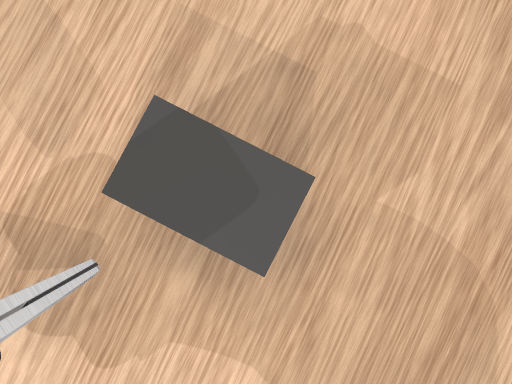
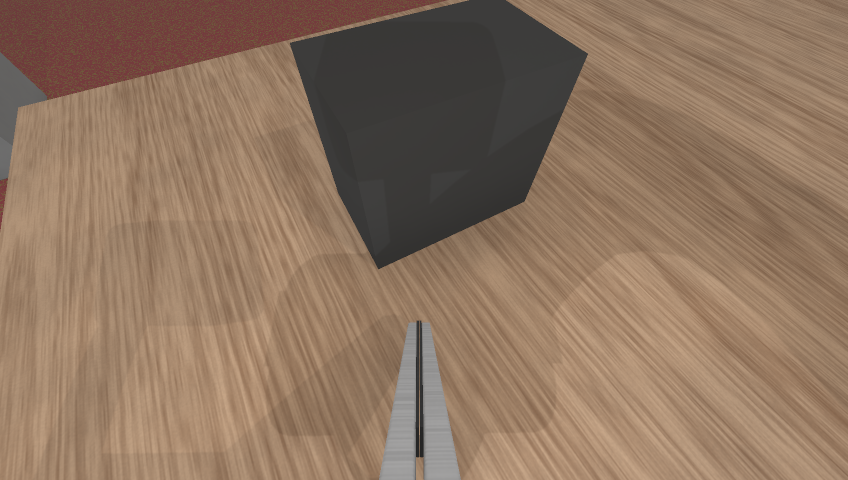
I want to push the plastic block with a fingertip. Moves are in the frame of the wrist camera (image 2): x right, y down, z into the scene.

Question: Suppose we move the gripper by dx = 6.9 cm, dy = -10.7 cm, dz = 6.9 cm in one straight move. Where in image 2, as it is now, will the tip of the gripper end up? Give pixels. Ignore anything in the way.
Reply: (541, 111)

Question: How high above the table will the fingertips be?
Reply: 1.0 cm

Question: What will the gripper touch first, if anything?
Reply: The plastic block
